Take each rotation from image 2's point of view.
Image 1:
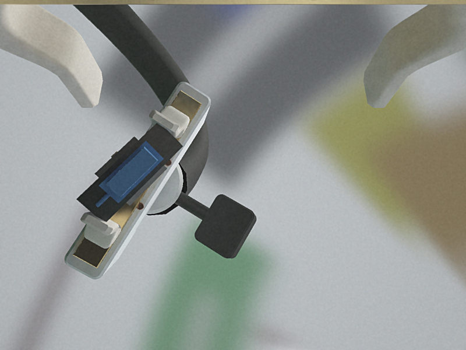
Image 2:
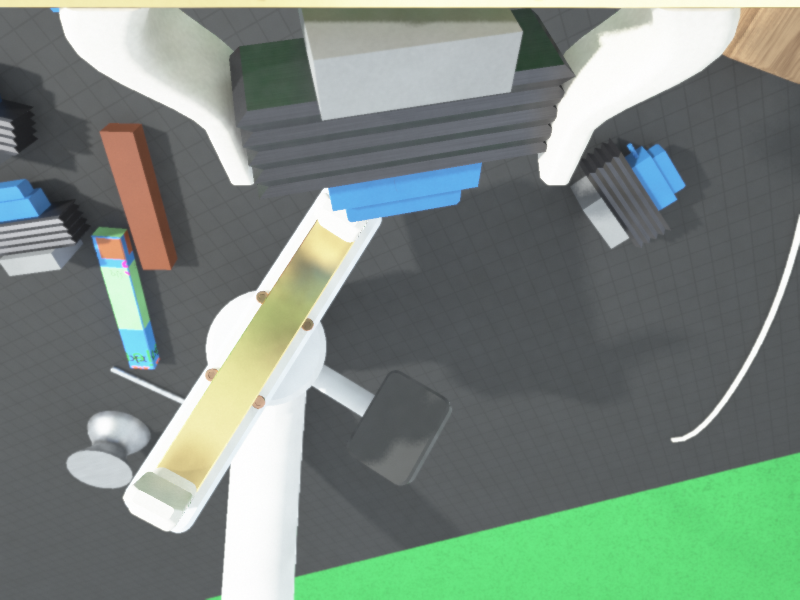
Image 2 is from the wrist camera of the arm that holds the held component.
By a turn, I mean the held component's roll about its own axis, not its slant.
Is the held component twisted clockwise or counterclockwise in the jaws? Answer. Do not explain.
counterclockwise
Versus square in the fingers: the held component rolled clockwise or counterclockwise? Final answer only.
counterclockwise
